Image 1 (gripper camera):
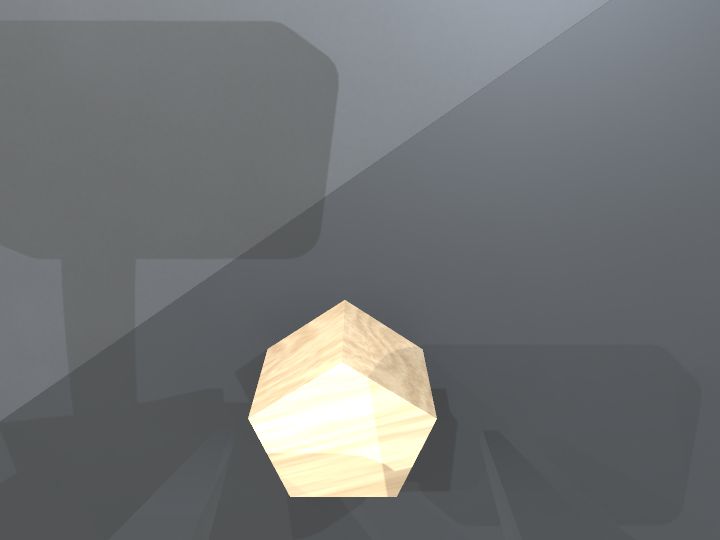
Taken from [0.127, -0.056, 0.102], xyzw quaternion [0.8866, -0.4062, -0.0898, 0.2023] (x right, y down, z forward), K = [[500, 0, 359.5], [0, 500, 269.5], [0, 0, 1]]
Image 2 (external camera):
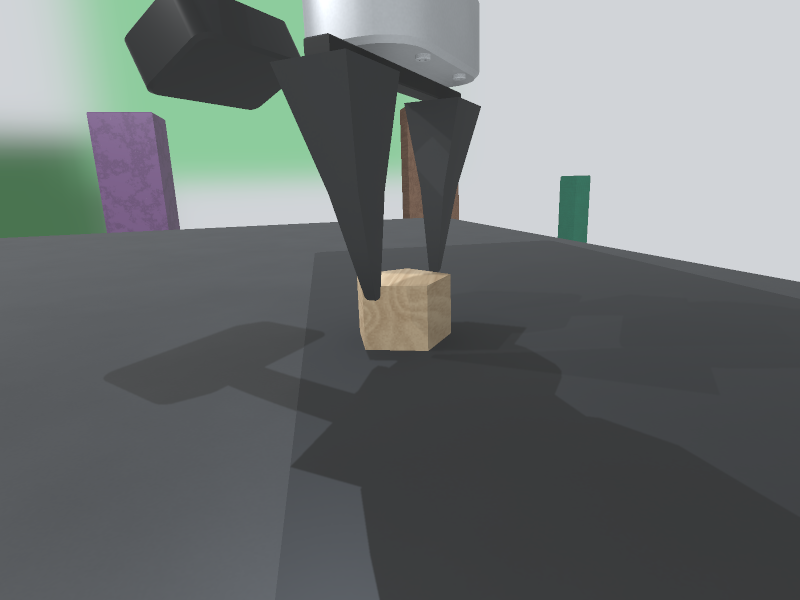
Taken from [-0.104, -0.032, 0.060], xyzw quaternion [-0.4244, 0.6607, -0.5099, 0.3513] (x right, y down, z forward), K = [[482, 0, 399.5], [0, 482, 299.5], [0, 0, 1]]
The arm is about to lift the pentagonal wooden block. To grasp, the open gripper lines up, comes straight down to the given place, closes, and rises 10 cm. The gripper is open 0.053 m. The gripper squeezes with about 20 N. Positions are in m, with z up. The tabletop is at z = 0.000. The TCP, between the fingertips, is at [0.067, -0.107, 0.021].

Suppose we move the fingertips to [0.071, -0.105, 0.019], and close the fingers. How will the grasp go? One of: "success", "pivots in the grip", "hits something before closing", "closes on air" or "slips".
success

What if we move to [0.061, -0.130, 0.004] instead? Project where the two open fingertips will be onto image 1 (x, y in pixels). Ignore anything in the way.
[304, 444] and [508, 444]

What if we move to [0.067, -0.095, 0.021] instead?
[183, 406] and [440, 406]

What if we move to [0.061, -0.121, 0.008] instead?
[276, 440] and [490, 440]
